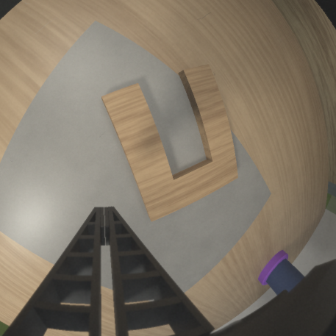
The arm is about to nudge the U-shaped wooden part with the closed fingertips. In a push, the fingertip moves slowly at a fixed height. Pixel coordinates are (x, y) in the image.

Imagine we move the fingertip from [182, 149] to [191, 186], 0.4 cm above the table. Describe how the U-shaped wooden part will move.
It slides along with almost no turn.
